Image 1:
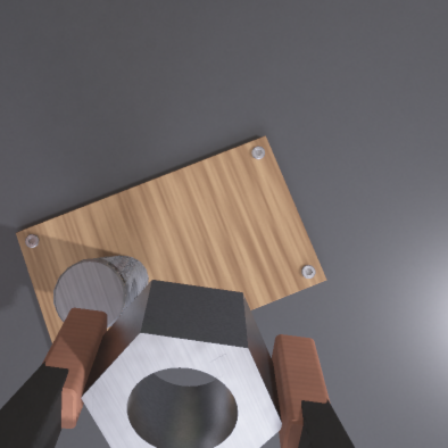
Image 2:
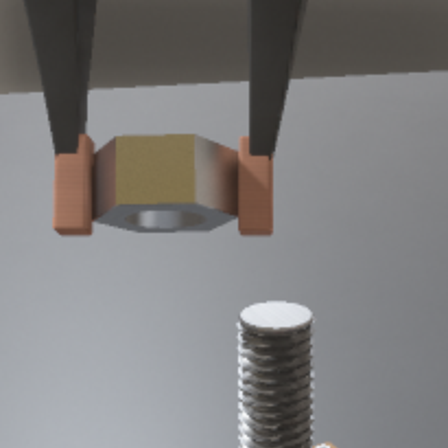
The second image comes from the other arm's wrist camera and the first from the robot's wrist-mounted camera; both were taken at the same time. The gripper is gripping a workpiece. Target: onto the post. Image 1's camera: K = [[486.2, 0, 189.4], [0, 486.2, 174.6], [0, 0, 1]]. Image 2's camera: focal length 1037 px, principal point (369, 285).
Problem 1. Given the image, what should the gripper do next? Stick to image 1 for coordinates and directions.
Swing the workpiece's tail end 28° toward the top of the picture, pivoting on its leading end. Shift the workpiece 26.6 mm left and 8.6 mm toward the top of the picture. Then guide it straight on.
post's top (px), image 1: (89, 296)
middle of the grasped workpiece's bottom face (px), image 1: (187, 348)
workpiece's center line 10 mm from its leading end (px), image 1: (184, 383)
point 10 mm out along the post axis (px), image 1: (80, 300)
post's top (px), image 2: (276, 314)
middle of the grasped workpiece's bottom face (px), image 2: (166, 219)
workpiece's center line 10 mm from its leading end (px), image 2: (165, 180)
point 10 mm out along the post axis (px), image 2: (276, 277)
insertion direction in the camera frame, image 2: [-0.03, 0.94, 0.34]
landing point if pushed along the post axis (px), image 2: (169, 307)
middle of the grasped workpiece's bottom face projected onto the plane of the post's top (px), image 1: (189, 330)

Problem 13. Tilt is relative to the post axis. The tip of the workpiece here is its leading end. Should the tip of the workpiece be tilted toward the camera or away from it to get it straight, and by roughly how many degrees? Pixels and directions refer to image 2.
Away from the camera, 28°

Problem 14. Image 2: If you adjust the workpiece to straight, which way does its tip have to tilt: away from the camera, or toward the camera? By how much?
Away from the camera, 28 degrees

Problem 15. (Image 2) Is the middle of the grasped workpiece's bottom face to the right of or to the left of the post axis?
left

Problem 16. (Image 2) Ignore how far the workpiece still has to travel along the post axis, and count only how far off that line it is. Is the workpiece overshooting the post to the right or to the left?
left
